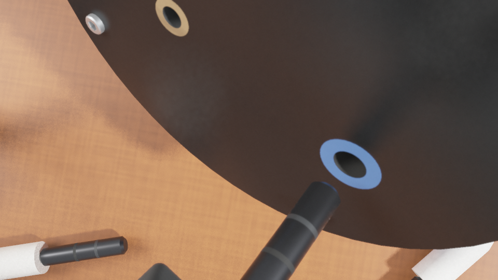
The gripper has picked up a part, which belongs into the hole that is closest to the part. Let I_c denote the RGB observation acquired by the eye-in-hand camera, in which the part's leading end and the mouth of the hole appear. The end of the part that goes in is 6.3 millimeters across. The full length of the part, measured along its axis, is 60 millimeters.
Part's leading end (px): (327, 190)
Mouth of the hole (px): (349, 164)
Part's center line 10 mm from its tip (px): (298, 230)
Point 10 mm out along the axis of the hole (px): (323, 202)
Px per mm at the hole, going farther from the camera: 3.1
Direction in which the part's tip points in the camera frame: [0.58, -0.64, 0.50]
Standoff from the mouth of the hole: 0.64 cm
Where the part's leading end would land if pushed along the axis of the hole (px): (344, 166)
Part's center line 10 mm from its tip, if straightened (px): (298, 230)
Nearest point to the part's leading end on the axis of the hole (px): (332, 188)

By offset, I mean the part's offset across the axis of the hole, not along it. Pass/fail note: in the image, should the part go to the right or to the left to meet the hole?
To the right

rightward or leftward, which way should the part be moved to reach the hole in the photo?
rightward

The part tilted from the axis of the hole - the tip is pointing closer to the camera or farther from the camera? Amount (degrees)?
0°

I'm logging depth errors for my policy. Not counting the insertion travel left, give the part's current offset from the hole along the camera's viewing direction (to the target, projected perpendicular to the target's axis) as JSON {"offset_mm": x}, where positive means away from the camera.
{"offset_mm": 1.6}

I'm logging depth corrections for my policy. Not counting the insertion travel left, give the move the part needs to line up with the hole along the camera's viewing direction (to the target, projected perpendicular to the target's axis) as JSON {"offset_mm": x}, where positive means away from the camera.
{"offset_mm": -1.6}
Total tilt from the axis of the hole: 0°
